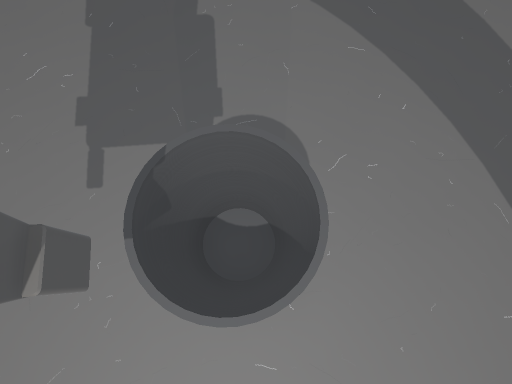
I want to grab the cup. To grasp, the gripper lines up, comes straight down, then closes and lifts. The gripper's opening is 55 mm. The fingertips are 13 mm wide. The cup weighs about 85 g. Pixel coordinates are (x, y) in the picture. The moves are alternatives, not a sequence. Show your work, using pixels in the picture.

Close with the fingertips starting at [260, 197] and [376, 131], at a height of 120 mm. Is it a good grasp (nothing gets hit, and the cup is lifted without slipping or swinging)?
Way in: clear.
Between the pads: nothing. They close 10 mm short of it.
Answer: No

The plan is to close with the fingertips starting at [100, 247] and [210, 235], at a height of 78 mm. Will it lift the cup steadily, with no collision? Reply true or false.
Way in: clear.
The fingers overlap it by 33 mm from their tips.
Width at the pads: 7 mm
Once gripped, the pads press on it about 10° from head-on.
Weight: about 85 g
Center of mass: [234, 235], 38 mm horizontally from the middle of where it's gripped
The pads can hold that.
Answer: true

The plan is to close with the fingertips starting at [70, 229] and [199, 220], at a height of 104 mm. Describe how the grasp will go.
Way in: clear.
The fingers overlap it by 6 mm from their tips.
Width at the pads: 5 mm
Once gripped, the pads press on it about 5° from head-on.
Weight: about 85 g
Center of mass: [234, 235], 40 mm horizontally from the middle of where it's gripped
The pads can hold that.
Answer: It's held firmly, and lifts cleanly.
